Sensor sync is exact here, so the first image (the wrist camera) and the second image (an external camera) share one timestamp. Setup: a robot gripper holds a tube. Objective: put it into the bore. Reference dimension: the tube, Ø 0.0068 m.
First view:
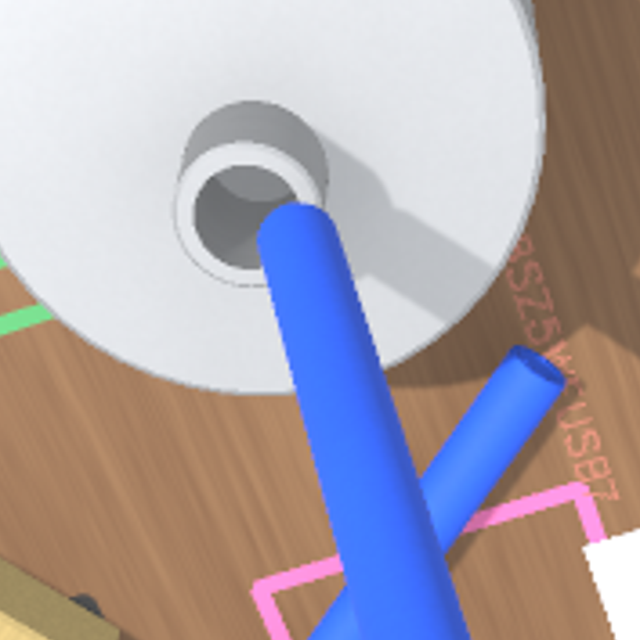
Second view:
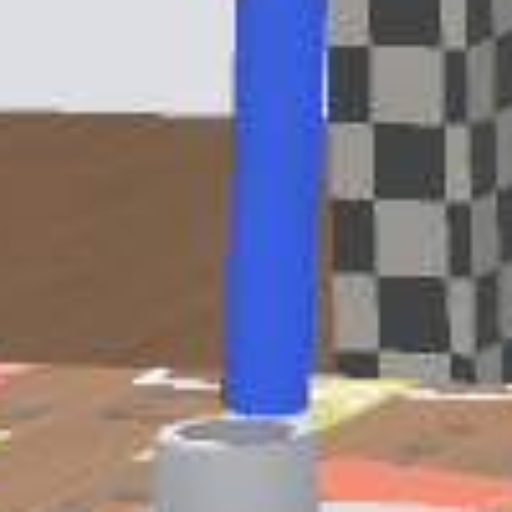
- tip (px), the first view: (298, 240)
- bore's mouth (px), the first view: (248, 217)
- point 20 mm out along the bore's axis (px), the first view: (233, 305)
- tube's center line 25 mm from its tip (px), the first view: (337, 374)
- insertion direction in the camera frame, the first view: [-0.06, -0.54, 0.84]
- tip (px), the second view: (264, 402)
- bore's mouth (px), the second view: (234, 430)
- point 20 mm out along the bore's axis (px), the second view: (225, 172)
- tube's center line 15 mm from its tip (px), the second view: (272, 215)
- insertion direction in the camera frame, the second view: [0.06, 0.97, 0.25]
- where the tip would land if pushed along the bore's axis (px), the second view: (266, 437)
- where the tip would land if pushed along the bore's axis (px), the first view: (299, 229)
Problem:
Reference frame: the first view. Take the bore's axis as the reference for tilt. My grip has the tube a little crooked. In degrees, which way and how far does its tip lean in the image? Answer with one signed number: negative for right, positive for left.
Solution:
9°
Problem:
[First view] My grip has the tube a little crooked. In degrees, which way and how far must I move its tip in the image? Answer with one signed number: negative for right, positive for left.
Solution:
-9°
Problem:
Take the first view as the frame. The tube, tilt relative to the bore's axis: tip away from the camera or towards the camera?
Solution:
towards
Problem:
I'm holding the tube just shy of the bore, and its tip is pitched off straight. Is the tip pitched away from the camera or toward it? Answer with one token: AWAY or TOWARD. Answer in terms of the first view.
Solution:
TOWARD
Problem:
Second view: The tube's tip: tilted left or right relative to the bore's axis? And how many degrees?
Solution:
4 degrees left
